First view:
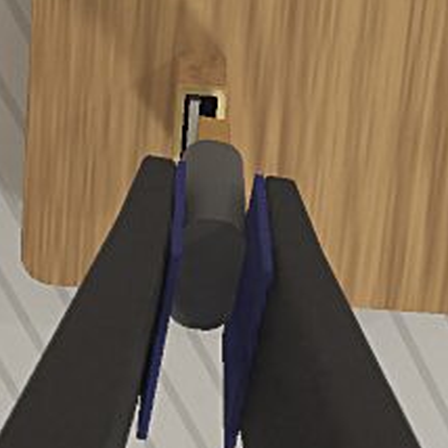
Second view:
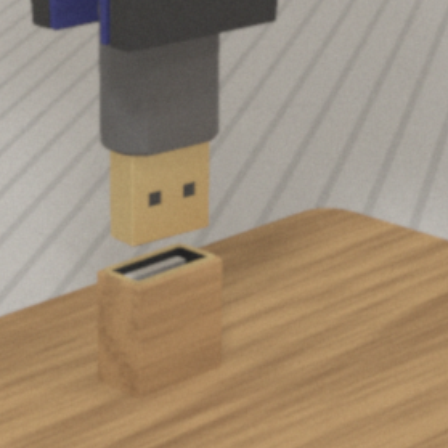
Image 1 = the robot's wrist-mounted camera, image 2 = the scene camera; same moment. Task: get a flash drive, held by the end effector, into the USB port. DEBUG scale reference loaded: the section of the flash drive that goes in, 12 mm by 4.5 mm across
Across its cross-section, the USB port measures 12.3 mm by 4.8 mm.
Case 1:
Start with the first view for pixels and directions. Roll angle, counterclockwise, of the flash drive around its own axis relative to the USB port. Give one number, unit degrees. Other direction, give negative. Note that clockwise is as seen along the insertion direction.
-6
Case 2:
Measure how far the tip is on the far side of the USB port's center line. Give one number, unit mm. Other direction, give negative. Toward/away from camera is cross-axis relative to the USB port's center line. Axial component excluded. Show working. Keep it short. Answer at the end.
The first view: tip at [206, 156], USB port at [198, 134]
The second view: tip at [159, 232], USB port at [159, 263]
Let g be the gap along the axis, d the offset away from the first view's camera, and s the offset to the right in the first view
s ≈ 1.3 mm
In the first view it looks 3.1 mm out along the axis: 0.36 g + 0.93 d - 0.01 s = 3.1
In the second view it looks 3.9 mm out along the axis: 0.93 g - 0.29 d - 0.25 s = 3.9
Solving: g = 5.0 mm, d = 1.4 mm
Answer: 1.4
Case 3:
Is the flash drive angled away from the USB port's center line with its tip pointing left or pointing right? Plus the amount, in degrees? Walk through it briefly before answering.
Tip at [206, 156]
30 mm back along its center line: [206, 251]
If it were straight, that would be at [206, 251]
The difference has a component of 0.0 px left
At about 8.36 px/mm, that's 0.0 / 8.36 = 0.0 mm
Its tail end leans asin(0.0 / 30) = 0° that way
Answer: 0°
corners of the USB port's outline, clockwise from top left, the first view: [185, 93], [218, 96], [211, 175], [178, 172]
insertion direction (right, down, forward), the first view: [0.01, -0.26, 0.97]
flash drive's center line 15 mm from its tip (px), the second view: [159, 117]
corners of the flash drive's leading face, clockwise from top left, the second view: [109, 237], [185, 216], [210, 227], [133, 248]
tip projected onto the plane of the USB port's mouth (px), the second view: [159, 269]
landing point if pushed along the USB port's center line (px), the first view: [207, 143]
